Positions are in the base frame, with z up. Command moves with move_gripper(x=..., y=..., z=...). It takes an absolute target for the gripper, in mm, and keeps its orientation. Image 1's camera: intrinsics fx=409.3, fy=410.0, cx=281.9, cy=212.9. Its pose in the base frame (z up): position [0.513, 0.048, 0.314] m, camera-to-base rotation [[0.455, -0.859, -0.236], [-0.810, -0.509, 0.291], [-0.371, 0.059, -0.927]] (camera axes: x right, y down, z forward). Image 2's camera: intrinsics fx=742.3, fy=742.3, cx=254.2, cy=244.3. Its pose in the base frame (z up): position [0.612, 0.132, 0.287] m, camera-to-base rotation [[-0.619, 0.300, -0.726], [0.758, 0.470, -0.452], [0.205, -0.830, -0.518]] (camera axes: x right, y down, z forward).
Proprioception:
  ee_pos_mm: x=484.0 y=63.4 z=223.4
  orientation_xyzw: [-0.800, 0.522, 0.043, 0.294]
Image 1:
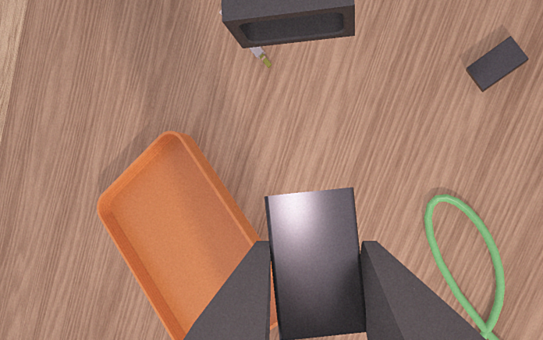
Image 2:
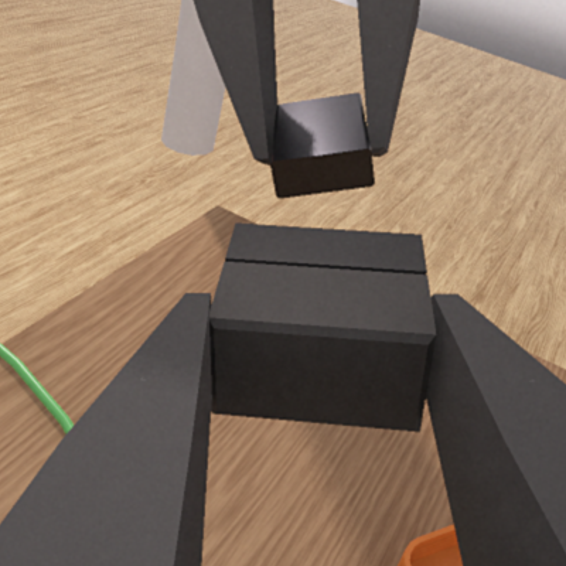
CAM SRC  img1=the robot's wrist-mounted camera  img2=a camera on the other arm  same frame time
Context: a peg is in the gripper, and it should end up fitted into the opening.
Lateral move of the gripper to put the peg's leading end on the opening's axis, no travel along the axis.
move_gripper(x=483.2, y=64.8, z=224.3)
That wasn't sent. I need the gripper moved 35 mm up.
move_gripper(x=484.0, y=63.4, z=258.4)
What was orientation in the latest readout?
[-0.800, 0.522, 0.043, 0.294]
